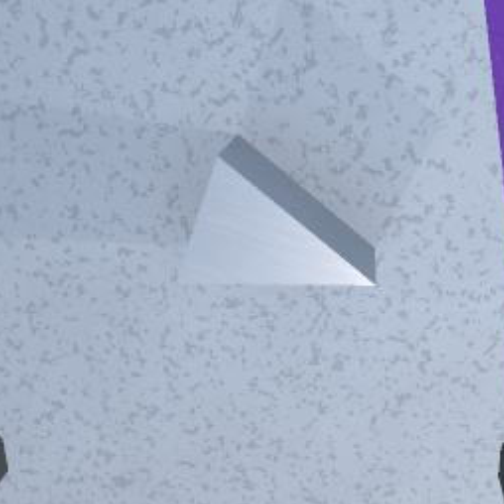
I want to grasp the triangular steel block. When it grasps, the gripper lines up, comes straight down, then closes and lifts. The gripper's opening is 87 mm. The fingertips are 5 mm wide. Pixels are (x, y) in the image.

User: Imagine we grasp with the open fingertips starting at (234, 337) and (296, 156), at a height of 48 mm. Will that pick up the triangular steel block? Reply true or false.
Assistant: false
